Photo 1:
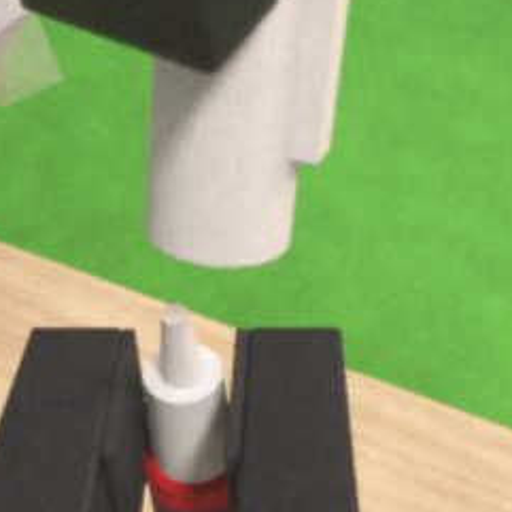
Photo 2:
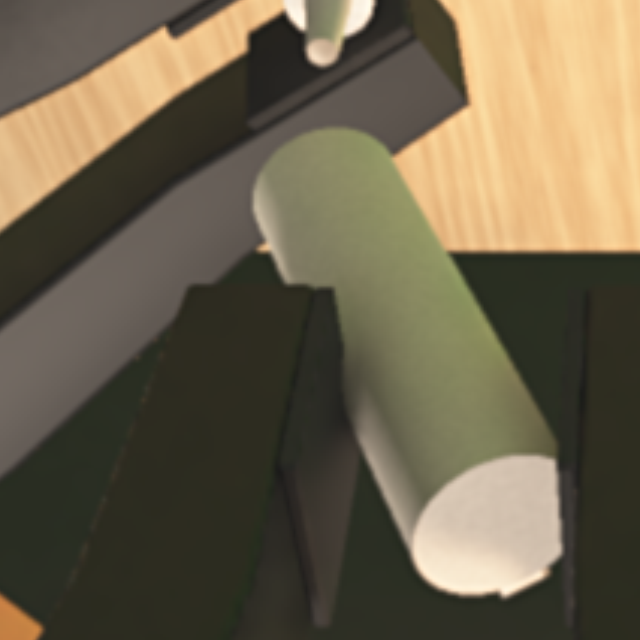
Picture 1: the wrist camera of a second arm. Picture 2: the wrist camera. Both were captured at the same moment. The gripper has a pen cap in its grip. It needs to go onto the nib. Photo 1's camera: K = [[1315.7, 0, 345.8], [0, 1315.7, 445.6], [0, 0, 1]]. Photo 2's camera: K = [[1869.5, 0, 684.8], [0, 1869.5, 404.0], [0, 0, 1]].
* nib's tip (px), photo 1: (174, 314)
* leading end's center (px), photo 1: (217, 236)
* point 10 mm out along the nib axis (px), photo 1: (163, 238)
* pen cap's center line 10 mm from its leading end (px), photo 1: (225, 129)
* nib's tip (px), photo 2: (322, 51)
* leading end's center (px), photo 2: (325, 190)
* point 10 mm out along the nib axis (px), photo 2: (315, 116)
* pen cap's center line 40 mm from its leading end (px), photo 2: (477, 482)
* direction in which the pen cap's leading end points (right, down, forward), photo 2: [-0.41, -0.61, 0.68]
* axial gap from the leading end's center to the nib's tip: 12.7 mm
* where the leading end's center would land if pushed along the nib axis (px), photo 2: (333, 106)
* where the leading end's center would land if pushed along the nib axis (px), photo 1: (227, 333)

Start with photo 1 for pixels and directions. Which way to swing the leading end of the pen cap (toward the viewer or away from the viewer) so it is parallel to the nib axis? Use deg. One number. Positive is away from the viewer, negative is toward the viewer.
+16.8

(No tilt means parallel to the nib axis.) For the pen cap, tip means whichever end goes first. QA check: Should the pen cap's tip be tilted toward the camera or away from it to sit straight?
The tip should be tilted 16.8° away from the camera.

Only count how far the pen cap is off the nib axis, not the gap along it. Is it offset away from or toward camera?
Toward

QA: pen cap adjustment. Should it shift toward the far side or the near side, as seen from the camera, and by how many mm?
Far side, 3.4 mm

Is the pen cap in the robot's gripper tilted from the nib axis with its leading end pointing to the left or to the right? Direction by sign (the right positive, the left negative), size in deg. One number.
-10.1

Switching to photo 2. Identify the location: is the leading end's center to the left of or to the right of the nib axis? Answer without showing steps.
right
